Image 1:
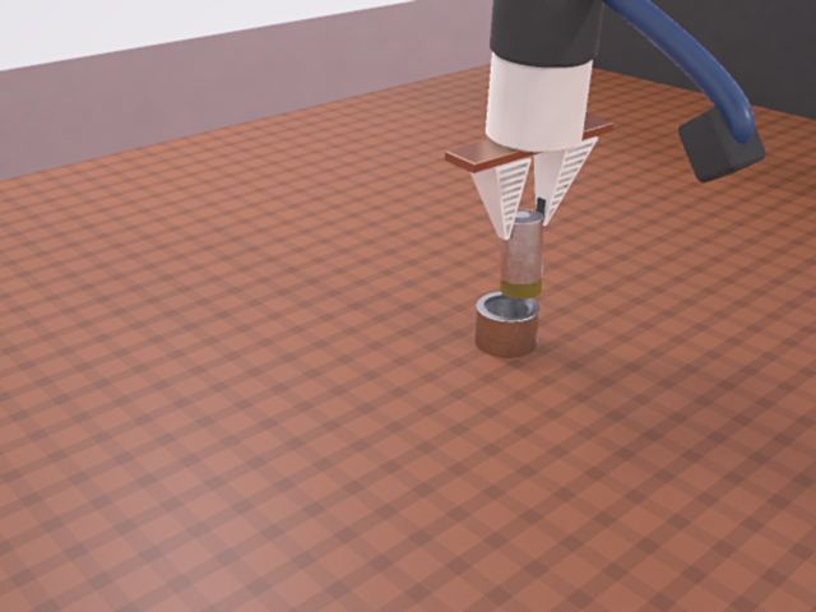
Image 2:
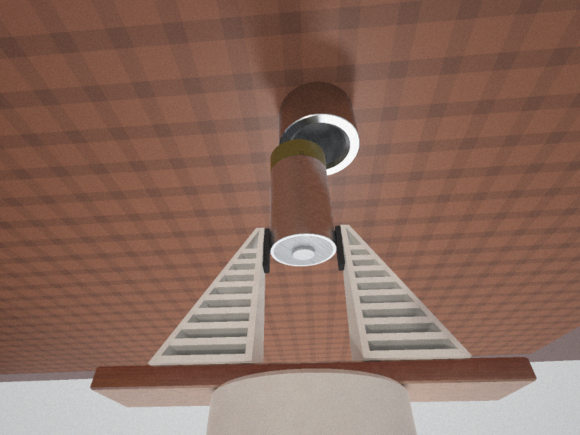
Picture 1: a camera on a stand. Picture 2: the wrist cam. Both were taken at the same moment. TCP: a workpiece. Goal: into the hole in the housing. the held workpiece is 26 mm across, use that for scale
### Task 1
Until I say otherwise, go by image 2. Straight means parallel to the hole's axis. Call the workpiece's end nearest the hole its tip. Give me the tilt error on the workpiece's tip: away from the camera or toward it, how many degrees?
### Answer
Toward the camera, 3°
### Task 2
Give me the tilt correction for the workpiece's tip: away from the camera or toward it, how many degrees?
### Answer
Away from the camera, 3°
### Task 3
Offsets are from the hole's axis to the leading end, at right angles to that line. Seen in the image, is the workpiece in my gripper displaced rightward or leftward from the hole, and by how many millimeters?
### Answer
Leftward, 10.7 mm
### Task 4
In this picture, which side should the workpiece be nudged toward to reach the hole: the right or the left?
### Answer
It should be nudged toward the right.
